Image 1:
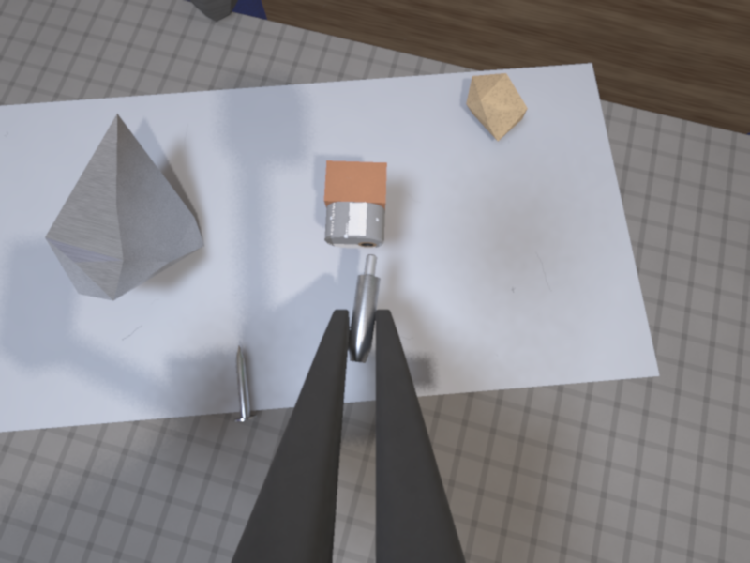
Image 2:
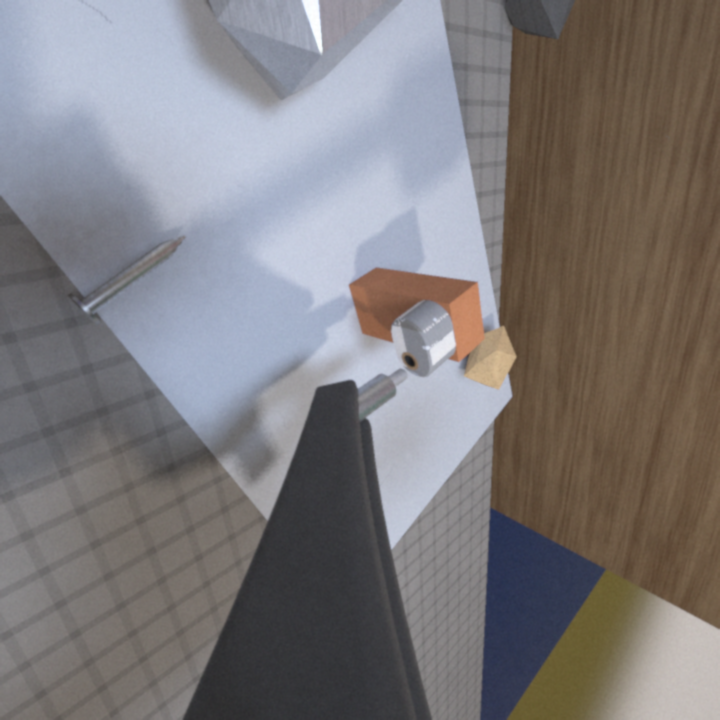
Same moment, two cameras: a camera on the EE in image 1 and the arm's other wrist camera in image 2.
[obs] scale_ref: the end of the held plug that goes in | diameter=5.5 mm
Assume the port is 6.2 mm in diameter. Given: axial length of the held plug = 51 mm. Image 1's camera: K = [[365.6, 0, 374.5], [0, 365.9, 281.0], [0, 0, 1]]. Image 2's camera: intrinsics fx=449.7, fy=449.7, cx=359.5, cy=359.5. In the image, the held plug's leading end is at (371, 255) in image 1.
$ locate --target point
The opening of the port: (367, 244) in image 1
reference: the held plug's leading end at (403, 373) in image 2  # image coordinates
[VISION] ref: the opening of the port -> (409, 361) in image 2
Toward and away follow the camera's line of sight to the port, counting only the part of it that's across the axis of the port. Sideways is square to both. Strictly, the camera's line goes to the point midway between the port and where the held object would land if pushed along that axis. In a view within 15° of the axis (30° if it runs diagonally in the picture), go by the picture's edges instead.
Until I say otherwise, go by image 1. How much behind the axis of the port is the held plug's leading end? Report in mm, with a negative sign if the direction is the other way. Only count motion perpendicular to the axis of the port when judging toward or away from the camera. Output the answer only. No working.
-0.8
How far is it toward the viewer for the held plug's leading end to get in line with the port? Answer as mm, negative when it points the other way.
-0.8
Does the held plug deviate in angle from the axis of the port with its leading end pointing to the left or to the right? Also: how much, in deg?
5° right
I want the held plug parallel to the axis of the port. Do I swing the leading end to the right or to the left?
Left
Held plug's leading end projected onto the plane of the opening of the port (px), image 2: (412, 366)
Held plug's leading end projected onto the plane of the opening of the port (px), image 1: (372, 244)
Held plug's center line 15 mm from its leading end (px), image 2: (379, 390)
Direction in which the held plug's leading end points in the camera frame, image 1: [0.13, -0.98, 0.18]
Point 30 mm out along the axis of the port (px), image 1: (364, 305)
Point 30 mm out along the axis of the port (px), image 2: (361, 401)
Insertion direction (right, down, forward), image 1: [0.04, -0.98, 0.18]
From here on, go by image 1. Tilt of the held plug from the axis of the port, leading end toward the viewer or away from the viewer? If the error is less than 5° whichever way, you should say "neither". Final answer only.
neither
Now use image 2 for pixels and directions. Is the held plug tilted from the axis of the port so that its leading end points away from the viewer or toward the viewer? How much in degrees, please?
4° away
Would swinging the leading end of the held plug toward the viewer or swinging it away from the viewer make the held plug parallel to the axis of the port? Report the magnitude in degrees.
4° toward
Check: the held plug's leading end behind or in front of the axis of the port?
Behind
